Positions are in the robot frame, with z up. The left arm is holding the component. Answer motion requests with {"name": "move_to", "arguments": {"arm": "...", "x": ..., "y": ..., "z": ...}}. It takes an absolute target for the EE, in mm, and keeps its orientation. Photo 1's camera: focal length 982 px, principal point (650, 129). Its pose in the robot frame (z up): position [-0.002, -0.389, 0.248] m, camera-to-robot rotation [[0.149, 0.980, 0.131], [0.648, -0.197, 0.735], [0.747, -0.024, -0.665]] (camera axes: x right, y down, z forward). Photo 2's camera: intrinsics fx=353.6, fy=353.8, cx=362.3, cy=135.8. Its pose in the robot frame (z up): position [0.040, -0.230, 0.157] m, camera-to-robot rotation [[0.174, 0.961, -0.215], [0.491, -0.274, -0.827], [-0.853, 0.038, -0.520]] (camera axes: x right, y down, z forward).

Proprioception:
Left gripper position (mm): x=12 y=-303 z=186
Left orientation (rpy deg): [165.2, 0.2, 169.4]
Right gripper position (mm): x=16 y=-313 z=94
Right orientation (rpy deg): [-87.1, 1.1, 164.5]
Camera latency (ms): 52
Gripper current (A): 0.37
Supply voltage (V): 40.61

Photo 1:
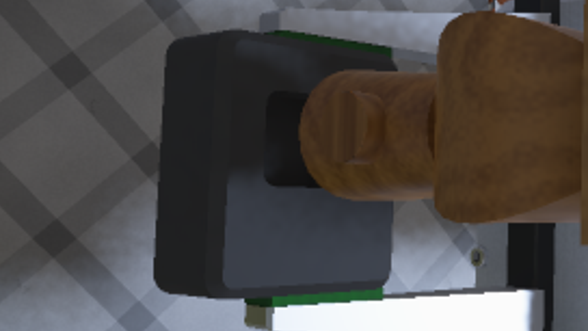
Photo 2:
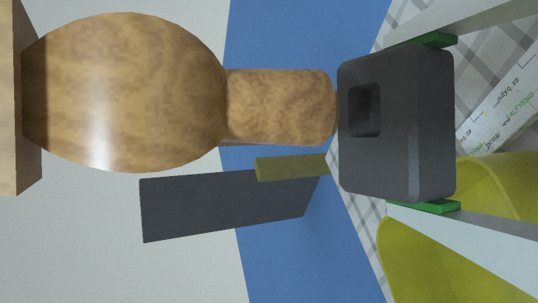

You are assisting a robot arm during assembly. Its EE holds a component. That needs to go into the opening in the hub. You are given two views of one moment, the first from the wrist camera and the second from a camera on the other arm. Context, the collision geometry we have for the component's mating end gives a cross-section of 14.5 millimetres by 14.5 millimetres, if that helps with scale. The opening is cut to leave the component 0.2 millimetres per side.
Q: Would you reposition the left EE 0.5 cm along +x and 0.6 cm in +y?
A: {"name": "move_to", "arguments": {"arm": "left", "x": 17, "y": -297, "z": 186}}
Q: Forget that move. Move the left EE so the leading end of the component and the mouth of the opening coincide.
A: {"name": "move_to", "arguments": {"arm": "left", "x": 12, "y": -304, "z": 176}}
